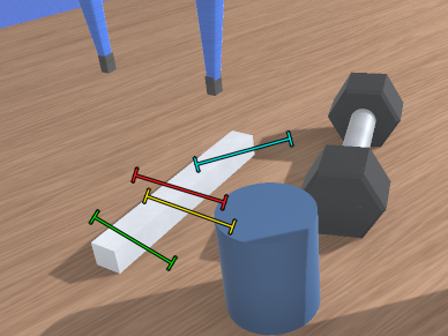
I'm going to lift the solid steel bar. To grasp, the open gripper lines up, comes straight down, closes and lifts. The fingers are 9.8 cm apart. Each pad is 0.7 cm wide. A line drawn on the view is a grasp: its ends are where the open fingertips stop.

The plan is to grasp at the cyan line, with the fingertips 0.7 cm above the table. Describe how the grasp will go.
It slips out as the fingers close.
